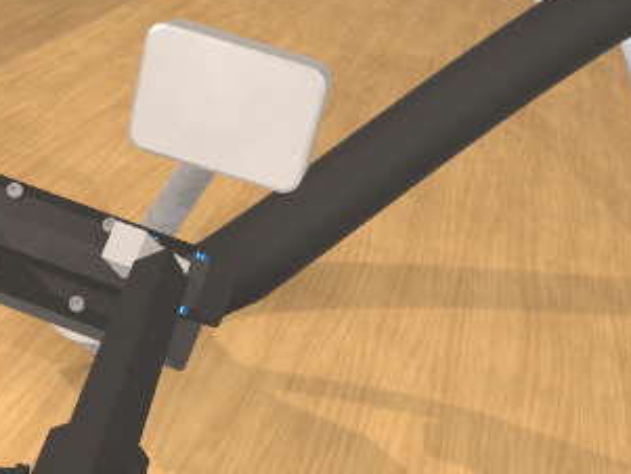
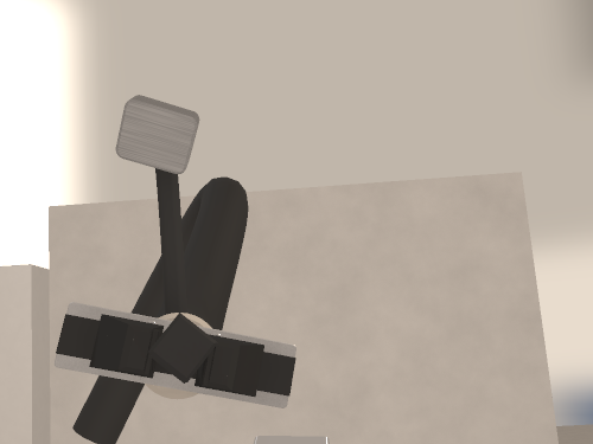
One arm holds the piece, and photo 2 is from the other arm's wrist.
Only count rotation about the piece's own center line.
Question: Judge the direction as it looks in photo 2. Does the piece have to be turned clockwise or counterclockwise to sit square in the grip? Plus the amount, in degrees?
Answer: counterclockwise, 27 degrees
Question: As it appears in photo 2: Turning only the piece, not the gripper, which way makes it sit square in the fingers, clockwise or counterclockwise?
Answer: counterclockwise
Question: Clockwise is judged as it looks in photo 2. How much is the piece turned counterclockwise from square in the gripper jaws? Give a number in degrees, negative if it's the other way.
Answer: -27
